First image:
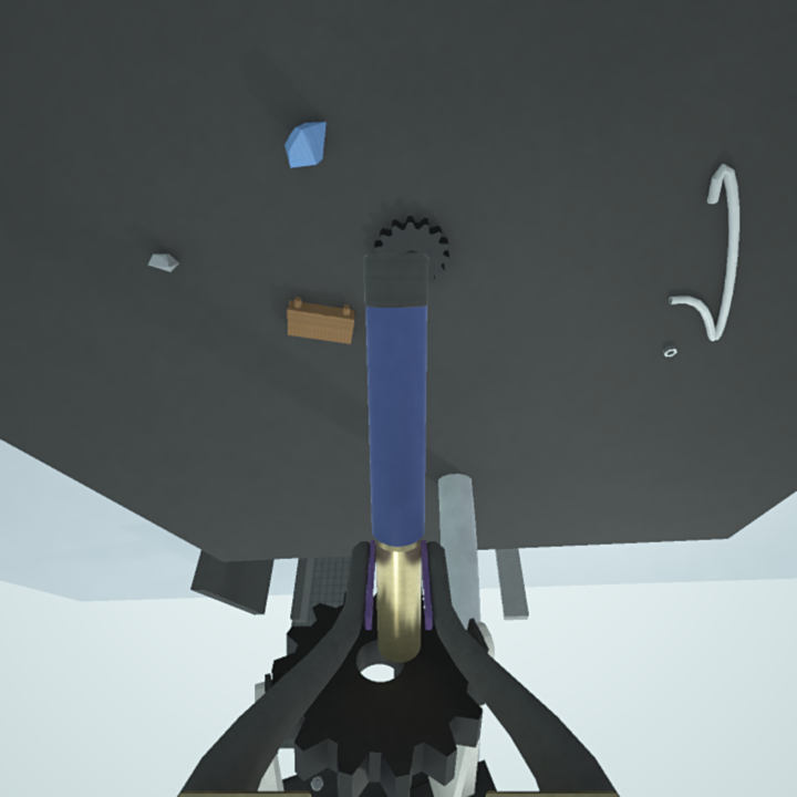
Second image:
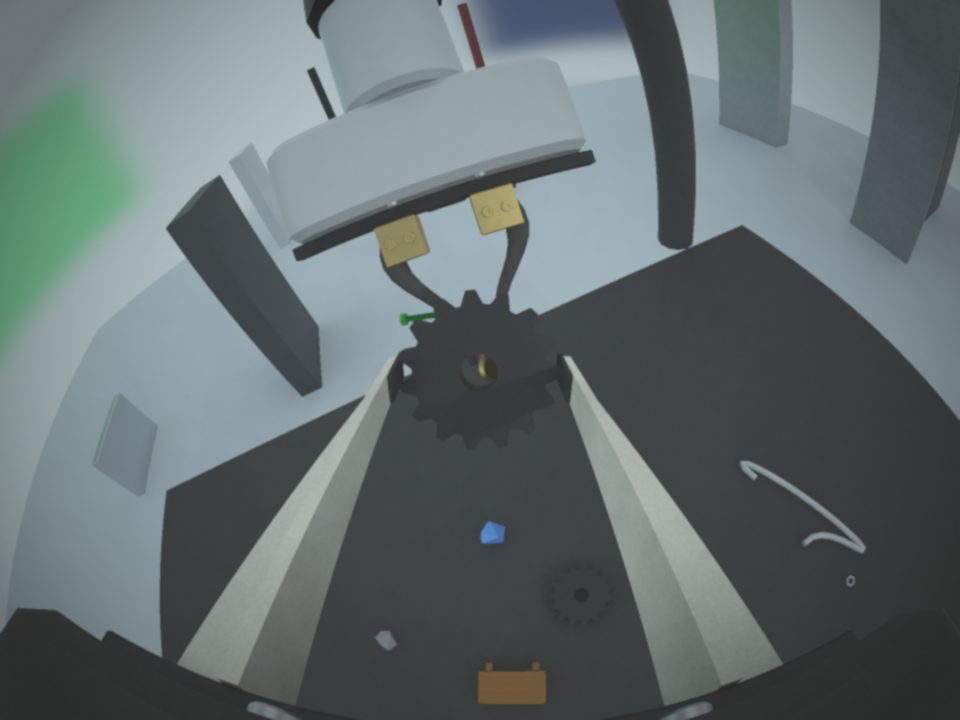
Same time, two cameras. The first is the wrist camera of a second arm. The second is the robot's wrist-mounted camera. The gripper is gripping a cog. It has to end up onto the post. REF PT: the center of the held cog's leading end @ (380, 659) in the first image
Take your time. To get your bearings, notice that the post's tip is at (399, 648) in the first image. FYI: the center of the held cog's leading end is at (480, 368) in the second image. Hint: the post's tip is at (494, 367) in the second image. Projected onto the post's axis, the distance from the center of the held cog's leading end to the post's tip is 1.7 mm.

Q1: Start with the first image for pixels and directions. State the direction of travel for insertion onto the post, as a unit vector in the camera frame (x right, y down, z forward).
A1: [-0.01, -0.96, -0.27]
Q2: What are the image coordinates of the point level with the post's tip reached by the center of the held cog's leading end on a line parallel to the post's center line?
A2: (380, 654)
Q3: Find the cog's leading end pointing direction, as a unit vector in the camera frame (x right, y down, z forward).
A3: [0.04, -0.97, -0.25]
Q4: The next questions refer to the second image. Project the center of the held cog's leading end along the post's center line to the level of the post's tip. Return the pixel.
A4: (480, 367)
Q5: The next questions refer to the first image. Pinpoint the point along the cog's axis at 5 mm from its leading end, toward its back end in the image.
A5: (379, 674)
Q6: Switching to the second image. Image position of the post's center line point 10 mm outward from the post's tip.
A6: (495, 373)
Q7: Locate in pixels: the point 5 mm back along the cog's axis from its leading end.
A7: (479, 371)
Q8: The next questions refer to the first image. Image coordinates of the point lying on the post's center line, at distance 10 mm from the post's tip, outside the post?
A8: (399, 677)
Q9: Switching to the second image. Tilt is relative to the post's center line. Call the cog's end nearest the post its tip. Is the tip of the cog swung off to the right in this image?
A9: Yes.
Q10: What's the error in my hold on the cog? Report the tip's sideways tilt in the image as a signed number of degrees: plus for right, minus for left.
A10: 3°
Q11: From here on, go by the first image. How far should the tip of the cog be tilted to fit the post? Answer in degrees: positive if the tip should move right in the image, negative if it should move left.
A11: -3°
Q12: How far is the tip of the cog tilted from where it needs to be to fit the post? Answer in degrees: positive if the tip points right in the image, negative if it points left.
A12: +3°
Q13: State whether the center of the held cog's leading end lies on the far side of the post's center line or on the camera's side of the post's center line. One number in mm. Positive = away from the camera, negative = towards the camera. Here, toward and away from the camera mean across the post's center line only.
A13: -1.5
